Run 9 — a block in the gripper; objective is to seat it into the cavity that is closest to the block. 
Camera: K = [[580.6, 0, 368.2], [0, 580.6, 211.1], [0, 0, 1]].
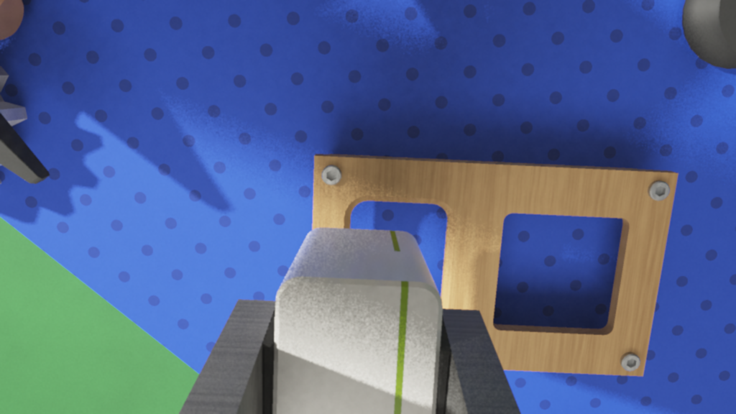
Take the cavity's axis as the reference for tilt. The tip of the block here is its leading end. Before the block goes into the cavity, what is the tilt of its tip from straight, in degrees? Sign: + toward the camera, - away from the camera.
-5°

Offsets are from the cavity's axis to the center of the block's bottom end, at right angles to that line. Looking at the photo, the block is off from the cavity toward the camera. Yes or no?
Yes

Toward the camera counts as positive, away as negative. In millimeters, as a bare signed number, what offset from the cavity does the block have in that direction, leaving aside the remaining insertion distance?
4

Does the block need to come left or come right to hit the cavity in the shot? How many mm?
Right, 11 mm
